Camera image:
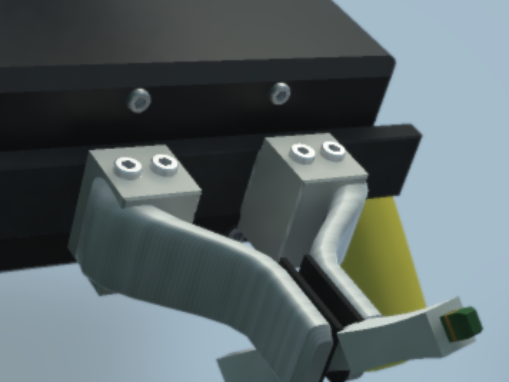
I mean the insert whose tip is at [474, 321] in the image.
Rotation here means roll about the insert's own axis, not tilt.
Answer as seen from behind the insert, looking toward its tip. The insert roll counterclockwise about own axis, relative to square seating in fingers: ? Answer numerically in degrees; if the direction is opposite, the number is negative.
-11.9
